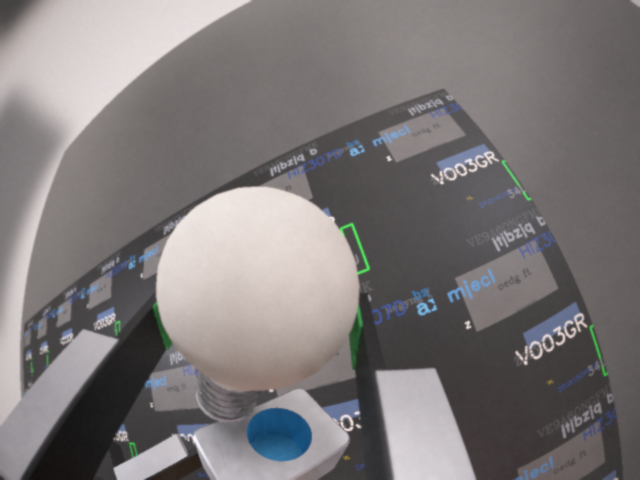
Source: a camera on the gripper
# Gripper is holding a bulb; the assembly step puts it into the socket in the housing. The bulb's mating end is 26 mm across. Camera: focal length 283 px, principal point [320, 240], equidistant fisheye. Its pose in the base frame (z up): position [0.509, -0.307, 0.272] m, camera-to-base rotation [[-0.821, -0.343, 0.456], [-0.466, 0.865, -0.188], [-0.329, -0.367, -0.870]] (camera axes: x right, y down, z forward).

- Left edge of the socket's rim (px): [246, 431]
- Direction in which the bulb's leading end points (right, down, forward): [-0.36, 0.87, 0.35]
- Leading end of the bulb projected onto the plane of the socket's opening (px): [225, 404]
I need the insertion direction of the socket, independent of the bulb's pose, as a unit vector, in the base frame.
[0.00, 0.81, -0.59]
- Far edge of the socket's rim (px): [278, 407]
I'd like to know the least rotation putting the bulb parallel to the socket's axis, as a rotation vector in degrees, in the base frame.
[-5, 5, 7]
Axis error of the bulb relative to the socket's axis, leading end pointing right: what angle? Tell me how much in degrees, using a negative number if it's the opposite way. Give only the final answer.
-10
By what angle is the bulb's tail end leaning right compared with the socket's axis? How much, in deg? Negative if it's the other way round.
10
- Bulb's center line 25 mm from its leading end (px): [235, 363]
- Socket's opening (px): [279, 433]
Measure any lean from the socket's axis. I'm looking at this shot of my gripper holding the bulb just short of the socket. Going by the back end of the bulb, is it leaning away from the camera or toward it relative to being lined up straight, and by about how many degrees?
Toward the camera, 2°
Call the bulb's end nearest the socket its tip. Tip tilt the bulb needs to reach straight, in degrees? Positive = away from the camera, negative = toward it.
-2°
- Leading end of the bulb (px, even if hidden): [225, 398]
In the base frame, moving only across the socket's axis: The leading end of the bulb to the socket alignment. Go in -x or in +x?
-x
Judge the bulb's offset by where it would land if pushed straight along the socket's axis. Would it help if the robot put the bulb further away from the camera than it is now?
No
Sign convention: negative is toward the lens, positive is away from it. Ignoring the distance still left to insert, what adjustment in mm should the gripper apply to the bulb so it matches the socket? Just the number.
-12.6
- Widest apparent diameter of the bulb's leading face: 56 px
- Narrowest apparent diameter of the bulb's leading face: 44 px
